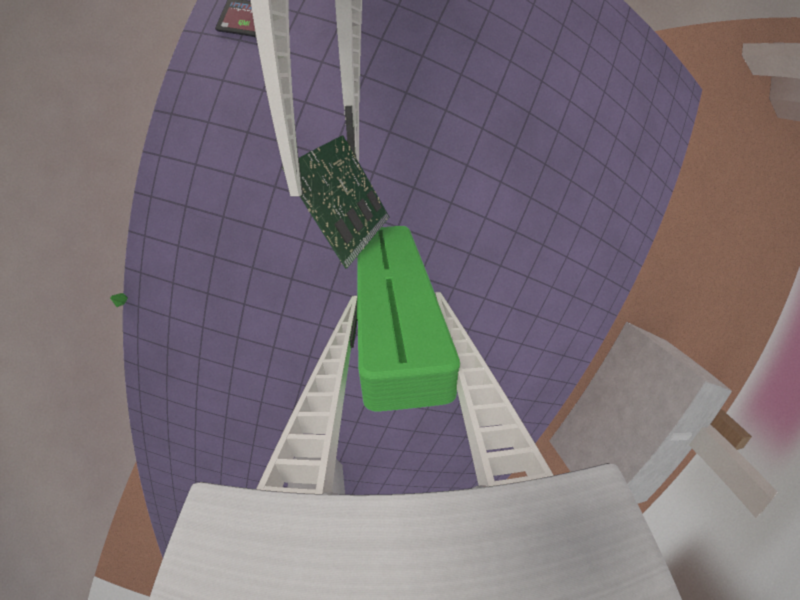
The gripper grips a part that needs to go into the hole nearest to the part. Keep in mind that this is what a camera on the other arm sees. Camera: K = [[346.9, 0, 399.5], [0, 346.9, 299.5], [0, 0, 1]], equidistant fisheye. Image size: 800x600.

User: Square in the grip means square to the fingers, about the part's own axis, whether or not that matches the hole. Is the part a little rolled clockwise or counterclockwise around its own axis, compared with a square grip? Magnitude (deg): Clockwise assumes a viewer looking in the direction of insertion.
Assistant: clockwise, 5.0°

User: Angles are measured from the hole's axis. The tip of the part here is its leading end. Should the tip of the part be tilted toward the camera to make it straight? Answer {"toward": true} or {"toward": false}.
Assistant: {"toward": false}

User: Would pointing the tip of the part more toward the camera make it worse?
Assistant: Yes

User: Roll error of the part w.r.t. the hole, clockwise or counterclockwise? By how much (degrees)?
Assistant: clockwise, 28.4°

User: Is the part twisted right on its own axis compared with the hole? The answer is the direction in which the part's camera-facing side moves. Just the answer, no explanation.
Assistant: no
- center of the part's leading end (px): [370, 240]
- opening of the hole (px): [383, 246]
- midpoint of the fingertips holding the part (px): [329, 180]
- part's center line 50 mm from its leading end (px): [328, 169]
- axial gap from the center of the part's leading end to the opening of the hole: 5 mm
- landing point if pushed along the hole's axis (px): [370, 247]
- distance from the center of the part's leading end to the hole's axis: 8 mm
